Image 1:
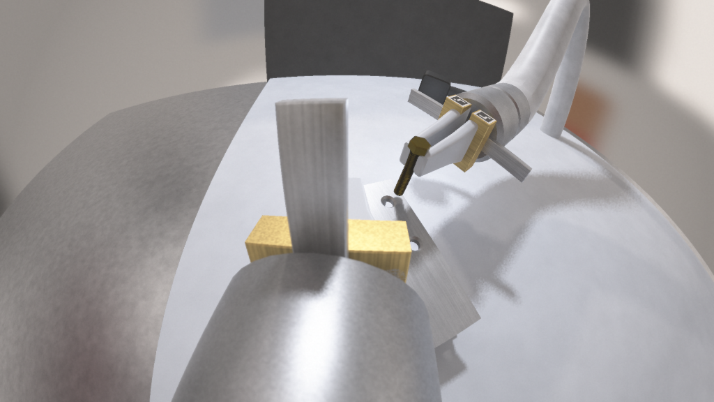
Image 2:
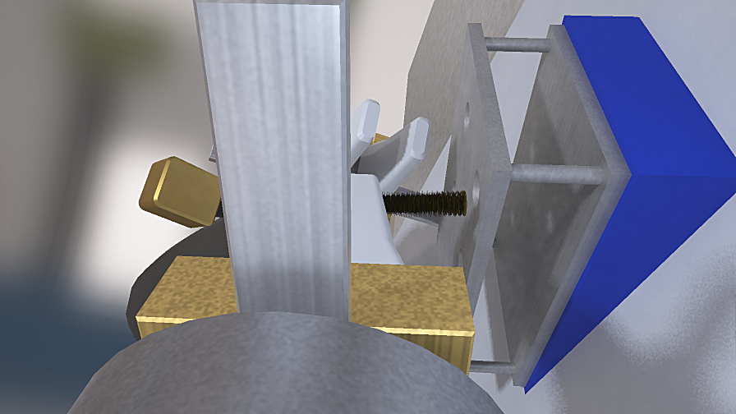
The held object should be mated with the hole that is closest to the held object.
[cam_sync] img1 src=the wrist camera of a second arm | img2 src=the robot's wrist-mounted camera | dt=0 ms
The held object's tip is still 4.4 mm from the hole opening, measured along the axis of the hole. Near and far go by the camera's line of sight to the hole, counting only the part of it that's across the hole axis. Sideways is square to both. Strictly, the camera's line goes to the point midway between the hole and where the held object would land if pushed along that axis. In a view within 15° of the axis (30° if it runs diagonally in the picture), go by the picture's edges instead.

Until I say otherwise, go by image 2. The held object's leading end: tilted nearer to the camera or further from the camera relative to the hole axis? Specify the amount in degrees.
nearer, 1.3 degrees
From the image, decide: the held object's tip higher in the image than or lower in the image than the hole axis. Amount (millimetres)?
lower, 4.3 mm
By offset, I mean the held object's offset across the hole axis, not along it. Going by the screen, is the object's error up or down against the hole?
The error is down on the screen.
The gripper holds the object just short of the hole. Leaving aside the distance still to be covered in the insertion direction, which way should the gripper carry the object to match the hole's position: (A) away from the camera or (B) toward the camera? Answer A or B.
A
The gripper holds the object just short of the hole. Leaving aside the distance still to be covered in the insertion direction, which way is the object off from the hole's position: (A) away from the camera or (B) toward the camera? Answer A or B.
B
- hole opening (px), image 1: (388, 201)
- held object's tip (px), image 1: (398, 192)
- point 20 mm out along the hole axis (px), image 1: (395, 182)
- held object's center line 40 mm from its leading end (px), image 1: (416, 152)
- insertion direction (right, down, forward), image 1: [-0.14, 0.64, 0.75]
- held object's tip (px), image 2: (465, 203)
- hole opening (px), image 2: (476, 189)
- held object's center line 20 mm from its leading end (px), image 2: (397, 204)
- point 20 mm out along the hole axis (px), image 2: (411, 187)
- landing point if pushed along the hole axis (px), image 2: (480, 203)
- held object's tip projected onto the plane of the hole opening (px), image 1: (396, 196)
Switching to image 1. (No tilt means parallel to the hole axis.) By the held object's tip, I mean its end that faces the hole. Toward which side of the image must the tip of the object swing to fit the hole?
Right
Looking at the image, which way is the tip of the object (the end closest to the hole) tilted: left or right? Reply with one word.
left
